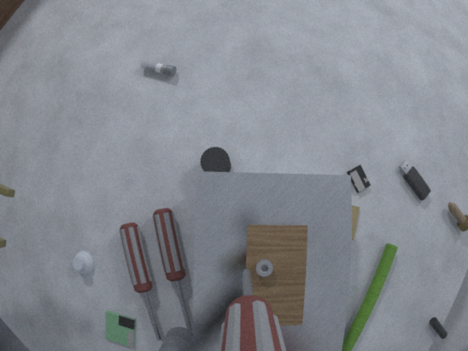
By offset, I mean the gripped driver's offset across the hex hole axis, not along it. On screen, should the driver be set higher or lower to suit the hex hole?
lower
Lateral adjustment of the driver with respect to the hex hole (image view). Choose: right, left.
Right
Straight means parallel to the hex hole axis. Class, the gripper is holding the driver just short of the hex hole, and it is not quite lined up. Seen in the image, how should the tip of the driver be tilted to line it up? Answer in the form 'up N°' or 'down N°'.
down 8°
